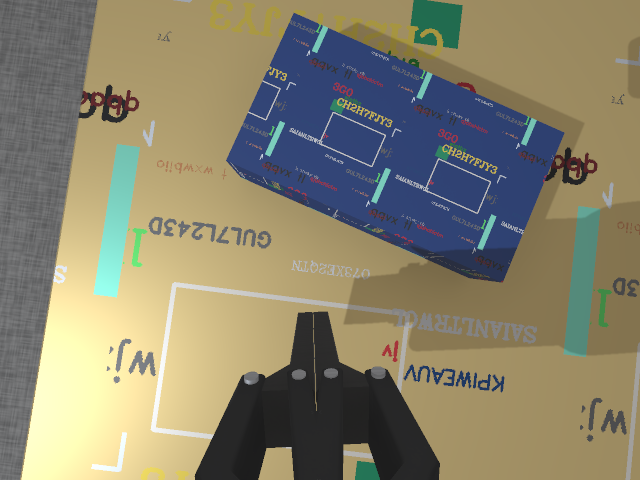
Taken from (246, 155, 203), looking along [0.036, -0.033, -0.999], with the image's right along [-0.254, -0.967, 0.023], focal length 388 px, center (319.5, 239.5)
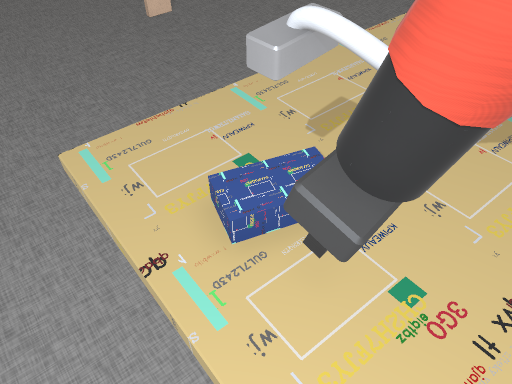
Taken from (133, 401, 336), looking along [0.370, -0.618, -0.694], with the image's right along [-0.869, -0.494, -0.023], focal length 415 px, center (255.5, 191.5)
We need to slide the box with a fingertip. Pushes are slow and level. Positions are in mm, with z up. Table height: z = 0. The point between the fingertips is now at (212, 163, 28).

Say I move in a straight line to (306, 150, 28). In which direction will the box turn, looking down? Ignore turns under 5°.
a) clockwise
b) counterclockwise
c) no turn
a
